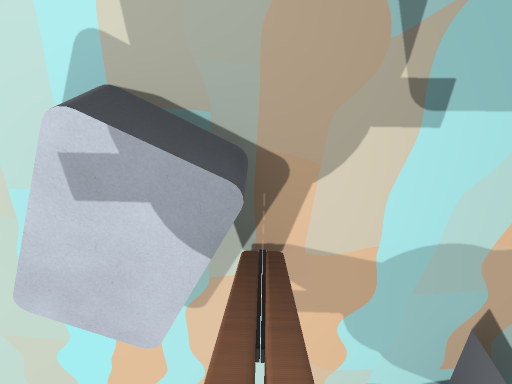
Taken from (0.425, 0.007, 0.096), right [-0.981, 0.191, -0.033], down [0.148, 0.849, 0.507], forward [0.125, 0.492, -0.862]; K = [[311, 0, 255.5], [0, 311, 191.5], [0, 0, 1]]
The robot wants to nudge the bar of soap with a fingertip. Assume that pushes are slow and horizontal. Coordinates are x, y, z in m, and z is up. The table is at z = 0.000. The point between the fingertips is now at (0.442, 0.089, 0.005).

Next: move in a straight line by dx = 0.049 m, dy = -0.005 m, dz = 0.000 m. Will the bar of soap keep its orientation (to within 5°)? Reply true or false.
false
